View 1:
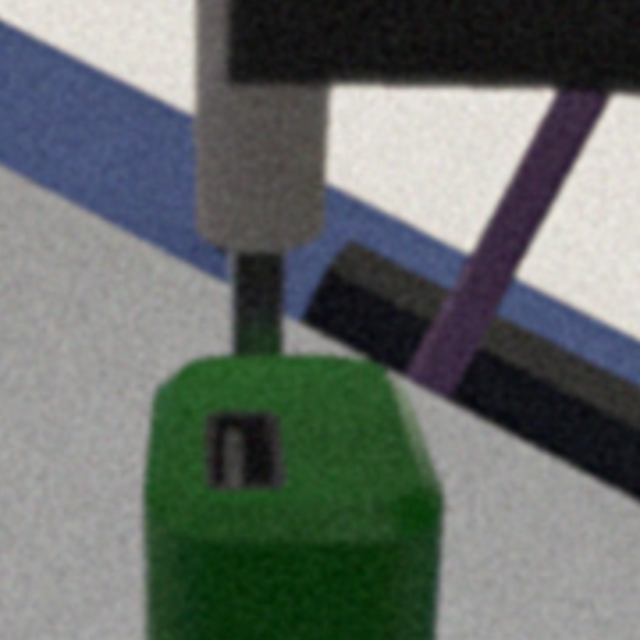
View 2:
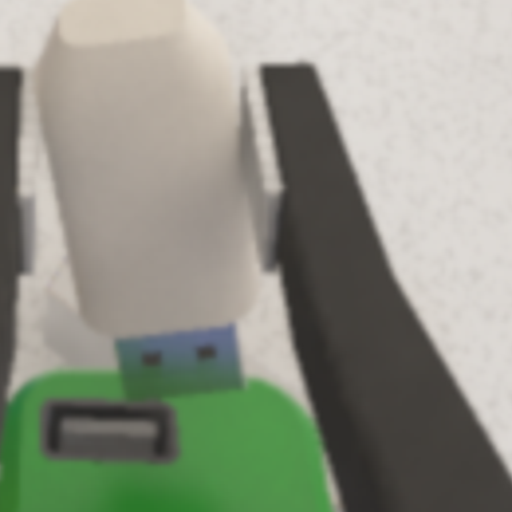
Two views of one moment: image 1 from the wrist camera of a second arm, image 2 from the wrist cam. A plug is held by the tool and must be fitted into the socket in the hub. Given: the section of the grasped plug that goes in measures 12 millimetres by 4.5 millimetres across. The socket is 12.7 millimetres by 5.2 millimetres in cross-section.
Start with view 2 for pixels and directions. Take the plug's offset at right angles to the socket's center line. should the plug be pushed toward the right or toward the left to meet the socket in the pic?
toward the left
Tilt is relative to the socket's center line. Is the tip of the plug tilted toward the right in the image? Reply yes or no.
yes
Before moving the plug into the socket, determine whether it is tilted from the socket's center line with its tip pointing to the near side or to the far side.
far side
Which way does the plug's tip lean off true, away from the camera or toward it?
Away
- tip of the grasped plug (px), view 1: [254, 319]
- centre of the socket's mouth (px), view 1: [243, 448]
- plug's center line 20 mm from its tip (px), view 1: [259, 115]
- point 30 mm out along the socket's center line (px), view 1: [246, 106]
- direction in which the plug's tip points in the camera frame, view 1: [0.00, 0.87, 0.49]
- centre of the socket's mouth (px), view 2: [109, 430]
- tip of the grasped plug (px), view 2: [184, 376]
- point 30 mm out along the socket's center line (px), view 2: [132, 203]
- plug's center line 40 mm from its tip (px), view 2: [128, 54]
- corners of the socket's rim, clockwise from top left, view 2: [47, 404], [169, 408], [173, 456], [47, 452]
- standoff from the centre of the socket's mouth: 9 mm
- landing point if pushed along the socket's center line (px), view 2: [175, 442]
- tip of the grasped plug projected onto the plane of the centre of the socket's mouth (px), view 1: [253, 413]
